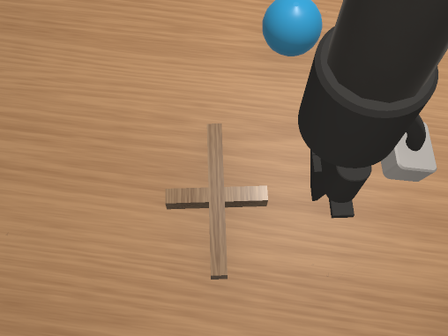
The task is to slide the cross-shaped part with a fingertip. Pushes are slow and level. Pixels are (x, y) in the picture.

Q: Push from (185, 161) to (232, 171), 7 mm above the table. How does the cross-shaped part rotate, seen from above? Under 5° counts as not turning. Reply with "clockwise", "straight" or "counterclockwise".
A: clockwise
